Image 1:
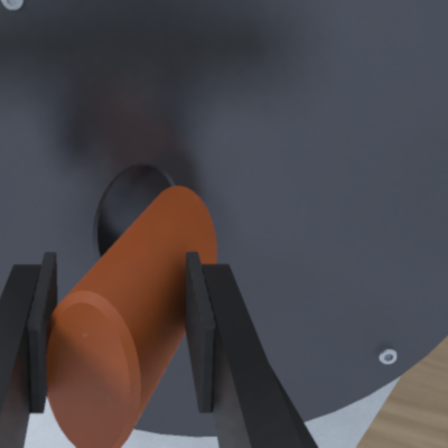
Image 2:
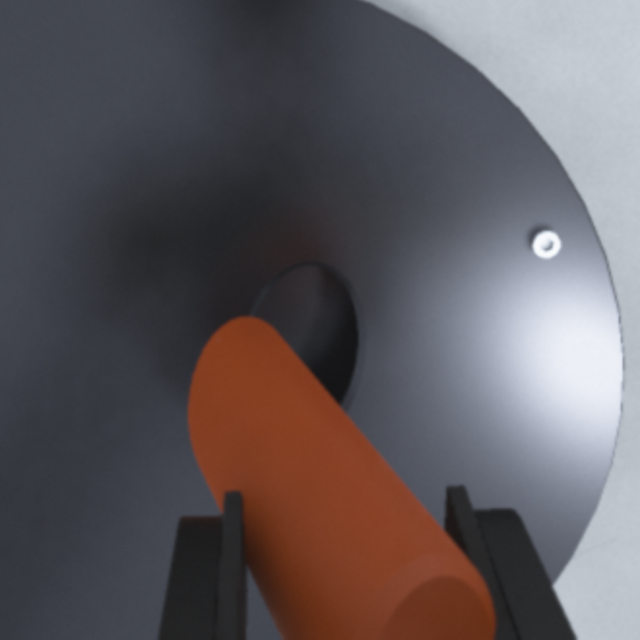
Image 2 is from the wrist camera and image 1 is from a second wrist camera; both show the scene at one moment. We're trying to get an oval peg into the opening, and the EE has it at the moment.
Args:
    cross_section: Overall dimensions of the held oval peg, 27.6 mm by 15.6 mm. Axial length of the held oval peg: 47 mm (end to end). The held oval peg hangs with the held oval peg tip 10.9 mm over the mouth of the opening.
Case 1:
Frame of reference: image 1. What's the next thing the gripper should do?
Swing the oval peg's rear end 20° right and 6° away from the camera, pivoting on its tip. Roll it 10° clockwise, as seen from its rear end. Shift the oval peg 9 mm left. Then push it straight in.
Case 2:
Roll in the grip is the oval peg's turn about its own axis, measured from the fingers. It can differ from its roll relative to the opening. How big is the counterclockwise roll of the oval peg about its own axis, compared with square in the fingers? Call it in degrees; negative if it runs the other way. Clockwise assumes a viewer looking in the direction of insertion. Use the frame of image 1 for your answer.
0
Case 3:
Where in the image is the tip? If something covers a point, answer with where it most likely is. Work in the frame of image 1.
(180, 248)
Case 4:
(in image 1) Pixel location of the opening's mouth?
(136, 228)
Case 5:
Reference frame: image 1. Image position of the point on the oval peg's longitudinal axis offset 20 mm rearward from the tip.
(148, 293)
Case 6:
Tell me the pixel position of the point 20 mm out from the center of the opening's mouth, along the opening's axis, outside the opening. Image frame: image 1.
(138, 277)
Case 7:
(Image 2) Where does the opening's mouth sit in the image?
(301, 358)
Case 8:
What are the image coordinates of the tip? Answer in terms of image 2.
(241, 404)
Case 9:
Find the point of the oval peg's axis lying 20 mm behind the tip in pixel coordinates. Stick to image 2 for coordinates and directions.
(299, 496)
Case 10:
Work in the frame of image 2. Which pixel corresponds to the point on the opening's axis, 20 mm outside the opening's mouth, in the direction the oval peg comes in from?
(309, 430)
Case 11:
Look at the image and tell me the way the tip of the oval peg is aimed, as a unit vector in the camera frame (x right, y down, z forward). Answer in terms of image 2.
[-0.36, -0.26, 0.89]
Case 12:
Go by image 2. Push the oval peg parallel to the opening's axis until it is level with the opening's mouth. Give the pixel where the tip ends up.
(243, 367)
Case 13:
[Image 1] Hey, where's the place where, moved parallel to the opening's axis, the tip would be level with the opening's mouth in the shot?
(177, 223)
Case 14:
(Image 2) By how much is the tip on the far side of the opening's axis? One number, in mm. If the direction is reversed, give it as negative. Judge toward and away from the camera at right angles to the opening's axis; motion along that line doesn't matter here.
1
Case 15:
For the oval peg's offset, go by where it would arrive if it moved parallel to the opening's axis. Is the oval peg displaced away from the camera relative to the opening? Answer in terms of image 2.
Yes
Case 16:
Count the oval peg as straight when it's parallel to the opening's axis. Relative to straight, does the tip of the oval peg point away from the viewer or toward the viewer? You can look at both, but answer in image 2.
toward
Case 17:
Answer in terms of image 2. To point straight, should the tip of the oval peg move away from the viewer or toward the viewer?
away
